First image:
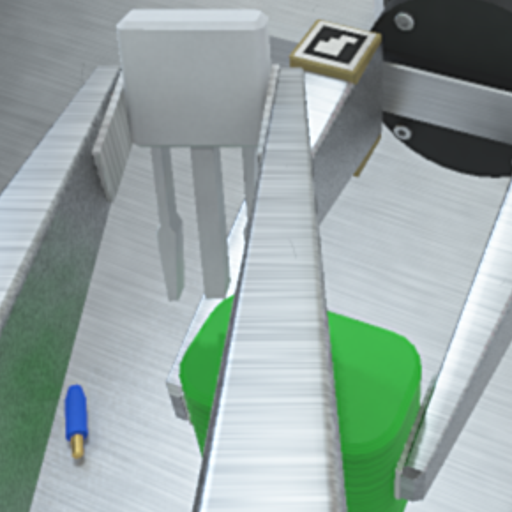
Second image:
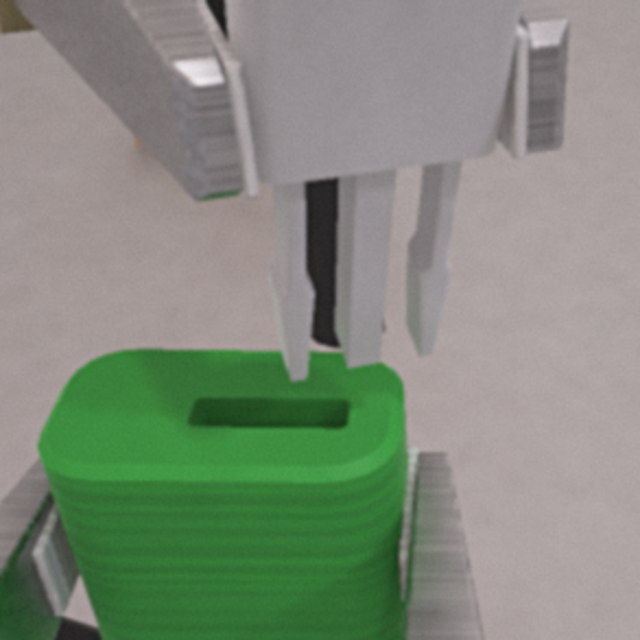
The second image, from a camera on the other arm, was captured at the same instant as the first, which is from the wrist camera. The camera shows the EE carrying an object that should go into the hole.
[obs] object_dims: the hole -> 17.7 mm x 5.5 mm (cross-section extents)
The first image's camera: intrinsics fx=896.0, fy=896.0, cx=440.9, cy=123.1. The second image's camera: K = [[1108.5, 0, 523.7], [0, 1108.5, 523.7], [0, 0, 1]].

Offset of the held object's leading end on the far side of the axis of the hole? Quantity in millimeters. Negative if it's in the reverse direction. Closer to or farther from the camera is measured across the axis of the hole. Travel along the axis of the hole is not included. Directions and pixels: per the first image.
7
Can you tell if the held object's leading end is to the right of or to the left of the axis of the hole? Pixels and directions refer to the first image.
Left
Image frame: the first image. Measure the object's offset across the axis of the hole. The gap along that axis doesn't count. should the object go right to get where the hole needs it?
yes
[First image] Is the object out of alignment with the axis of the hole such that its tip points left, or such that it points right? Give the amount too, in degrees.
Left, 4.5°
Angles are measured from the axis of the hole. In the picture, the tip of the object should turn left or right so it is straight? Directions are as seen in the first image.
right
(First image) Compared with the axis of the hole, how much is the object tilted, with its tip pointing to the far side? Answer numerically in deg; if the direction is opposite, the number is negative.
-19.2
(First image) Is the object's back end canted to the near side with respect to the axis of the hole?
No
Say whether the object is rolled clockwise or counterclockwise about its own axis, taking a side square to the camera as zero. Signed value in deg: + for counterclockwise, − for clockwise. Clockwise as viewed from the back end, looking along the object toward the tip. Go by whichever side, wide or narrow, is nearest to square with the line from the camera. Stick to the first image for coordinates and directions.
-13.1
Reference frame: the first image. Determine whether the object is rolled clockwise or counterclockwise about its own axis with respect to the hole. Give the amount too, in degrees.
Counterclockwise, 20.8°
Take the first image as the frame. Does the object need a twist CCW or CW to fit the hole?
It needs a 20.8° twist CW.
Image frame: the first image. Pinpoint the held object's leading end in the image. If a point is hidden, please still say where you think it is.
(218, 292)
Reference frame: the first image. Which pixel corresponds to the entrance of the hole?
(277, 345)
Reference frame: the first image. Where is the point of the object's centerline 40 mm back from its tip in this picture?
(197, 67)
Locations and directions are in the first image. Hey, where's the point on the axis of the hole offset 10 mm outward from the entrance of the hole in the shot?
(272, 311)
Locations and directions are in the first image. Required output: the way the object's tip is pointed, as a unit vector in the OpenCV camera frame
[-0.02, 0.92, 0.39]
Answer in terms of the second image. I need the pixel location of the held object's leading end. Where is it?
(357, 348)
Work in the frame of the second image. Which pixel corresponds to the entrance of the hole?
(270, 412)
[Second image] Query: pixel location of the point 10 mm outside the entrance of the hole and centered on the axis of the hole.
(258, 337)
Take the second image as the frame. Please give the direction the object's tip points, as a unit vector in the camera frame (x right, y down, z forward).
[-0.16, 0.48, 0.86]
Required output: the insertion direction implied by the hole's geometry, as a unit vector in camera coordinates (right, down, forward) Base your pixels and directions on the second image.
[-0.03, 0.73, 0.68]
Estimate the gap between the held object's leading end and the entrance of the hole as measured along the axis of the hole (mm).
9 mm
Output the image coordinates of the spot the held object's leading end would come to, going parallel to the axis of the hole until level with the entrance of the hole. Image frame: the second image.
(363, 417)
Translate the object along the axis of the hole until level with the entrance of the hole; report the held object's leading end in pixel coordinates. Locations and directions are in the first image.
(225, 324)
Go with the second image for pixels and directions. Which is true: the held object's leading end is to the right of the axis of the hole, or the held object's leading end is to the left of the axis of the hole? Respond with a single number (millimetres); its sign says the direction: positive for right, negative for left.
10
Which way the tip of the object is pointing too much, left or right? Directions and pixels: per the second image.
It points too much to the left.
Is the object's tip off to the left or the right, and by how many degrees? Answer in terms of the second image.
The left, 3.9°
